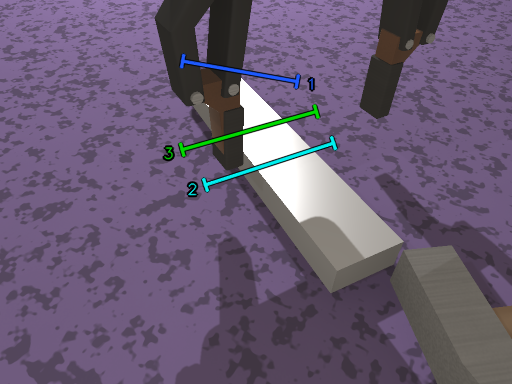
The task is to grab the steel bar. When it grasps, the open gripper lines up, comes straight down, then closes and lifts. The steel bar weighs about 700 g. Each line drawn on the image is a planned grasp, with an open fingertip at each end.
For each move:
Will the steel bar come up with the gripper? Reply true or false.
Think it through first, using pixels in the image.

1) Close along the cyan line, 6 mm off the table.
Open fingertips: (205, 184) and (333, 143)
Way in: clear.
The fingers overlap it by 10 mm from their tips.
Width at the pads: 34 mm
Once gripped, the pads press on it head-on.
Weight: about 700 g
Center of mass: (272, 157), 2 mm horizontally from the middle of where it's gripped
The pads can hold that.
Answer: true
